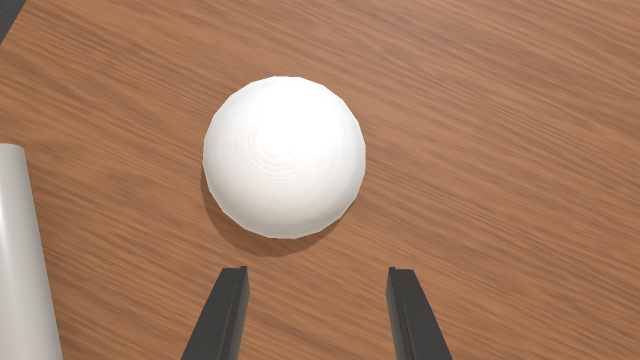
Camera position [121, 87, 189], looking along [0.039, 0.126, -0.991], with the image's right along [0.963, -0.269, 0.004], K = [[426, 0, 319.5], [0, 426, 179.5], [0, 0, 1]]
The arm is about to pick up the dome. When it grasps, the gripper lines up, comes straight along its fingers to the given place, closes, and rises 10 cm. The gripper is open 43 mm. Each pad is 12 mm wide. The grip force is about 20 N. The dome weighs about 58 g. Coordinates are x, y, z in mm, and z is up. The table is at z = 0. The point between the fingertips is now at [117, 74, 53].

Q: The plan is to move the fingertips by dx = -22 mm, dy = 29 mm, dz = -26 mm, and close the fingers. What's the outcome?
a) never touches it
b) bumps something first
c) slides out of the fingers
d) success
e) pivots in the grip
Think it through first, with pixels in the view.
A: Open fingertips: [184, 214] and [298, 214]
Their height above the table: 27 mm
Way in: clear.
Between the pads: nothing. They close 2 mm short of it.
Answer: a
